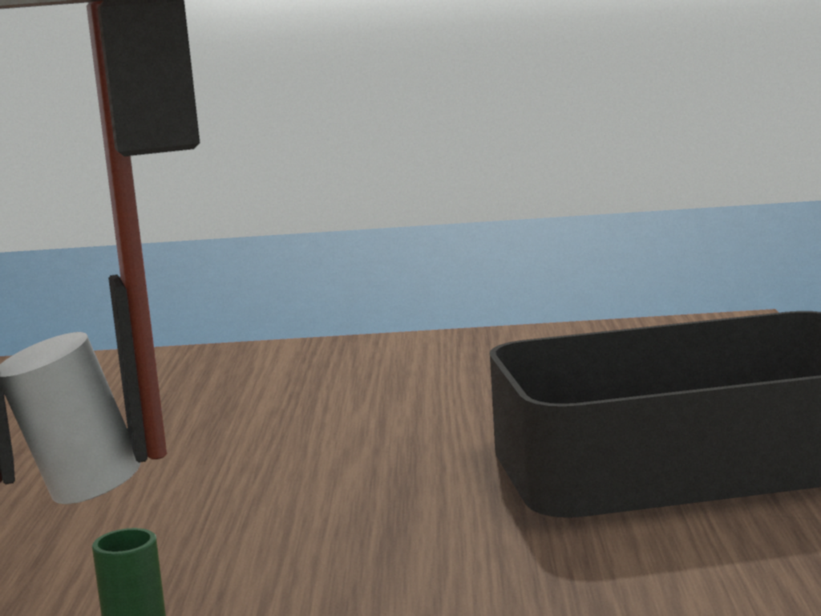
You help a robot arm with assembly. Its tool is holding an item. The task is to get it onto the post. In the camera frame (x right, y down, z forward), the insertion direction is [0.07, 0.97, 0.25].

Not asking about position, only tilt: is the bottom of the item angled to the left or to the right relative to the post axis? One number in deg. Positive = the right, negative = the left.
15

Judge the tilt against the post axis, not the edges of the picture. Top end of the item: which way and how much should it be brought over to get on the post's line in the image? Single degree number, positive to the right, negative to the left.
15°

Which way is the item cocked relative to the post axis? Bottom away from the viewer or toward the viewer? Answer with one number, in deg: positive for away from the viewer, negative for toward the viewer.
0

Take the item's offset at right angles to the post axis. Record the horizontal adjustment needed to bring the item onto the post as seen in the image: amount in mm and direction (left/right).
3.3 mm right

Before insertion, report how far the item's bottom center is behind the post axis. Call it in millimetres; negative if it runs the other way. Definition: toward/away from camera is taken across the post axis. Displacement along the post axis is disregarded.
3.9

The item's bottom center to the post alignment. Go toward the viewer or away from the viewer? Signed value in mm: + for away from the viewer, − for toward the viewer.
-3.9

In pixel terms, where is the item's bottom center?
(97, 479)

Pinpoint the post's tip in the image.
(124, 540)

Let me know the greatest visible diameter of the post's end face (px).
65 px

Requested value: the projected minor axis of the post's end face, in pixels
25 px

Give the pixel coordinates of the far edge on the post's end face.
(122, 528)

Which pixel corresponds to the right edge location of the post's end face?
(156, 535)

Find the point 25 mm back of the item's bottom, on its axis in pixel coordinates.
(43, 357)

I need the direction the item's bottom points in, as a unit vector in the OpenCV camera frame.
[0.31, 0.90, 0.31]

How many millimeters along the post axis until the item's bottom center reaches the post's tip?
10.9 mm

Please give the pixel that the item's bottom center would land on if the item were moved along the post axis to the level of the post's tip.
(104, 535)

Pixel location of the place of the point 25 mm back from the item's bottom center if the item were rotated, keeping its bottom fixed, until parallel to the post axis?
(79, 348)
